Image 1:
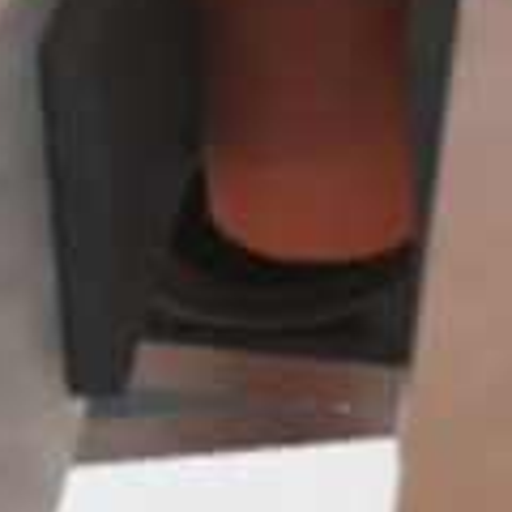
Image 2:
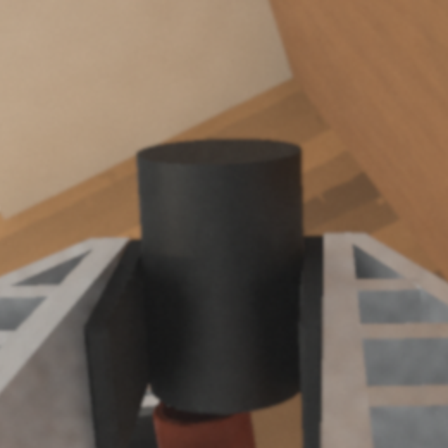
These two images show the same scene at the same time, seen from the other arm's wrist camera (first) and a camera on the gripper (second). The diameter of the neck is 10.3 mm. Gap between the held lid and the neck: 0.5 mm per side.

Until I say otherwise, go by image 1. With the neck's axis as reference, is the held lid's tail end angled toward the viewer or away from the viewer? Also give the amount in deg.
Away, 5.0°
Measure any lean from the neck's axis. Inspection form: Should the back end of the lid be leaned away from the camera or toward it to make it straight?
The back end should be leaned 5.0° toward the camera.
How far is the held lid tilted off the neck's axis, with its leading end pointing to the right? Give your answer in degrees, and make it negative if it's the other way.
-4.0
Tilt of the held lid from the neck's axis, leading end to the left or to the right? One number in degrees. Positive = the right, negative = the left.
-4.0
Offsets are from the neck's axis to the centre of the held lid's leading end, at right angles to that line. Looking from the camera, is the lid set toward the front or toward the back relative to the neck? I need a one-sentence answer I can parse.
It is set toward the back.
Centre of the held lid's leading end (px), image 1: [288, 207]
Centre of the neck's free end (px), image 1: [329, 197]
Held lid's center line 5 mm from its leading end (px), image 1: [303, 293]
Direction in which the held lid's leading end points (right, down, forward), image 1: [-0.08, -0.85, -0.53]
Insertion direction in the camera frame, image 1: [-0.02, -0.89, -0.45]
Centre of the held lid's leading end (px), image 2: [228, 385]
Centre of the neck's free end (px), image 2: [200, 403]
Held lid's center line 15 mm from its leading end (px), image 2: [223, 243]
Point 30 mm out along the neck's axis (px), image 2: [155, 124]
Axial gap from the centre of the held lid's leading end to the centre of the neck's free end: 2.8 mm
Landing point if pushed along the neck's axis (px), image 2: [232, 410]
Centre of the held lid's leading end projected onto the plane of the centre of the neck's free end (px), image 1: [284, 153]
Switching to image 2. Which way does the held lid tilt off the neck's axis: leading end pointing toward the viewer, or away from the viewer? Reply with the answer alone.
Toward
